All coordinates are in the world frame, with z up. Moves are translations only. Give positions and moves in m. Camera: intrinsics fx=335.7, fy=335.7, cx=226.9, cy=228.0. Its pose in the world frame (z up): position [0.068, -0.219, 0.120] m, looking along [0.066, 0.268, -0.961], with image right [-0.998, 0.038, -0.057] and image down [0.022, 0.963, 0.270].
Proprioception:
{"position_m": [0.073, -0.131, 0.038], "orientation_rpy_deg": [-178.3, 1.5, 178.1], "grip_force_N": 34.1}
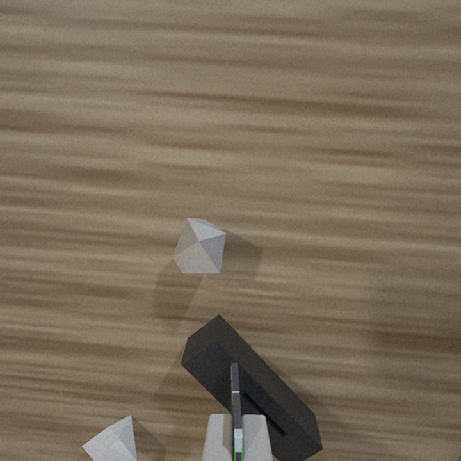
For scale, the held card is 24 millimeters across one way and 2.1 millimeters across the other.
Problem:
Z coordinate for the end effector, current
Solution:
0.038 m
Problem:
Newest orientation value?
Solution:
[-178.3, 1.5, 178.1]
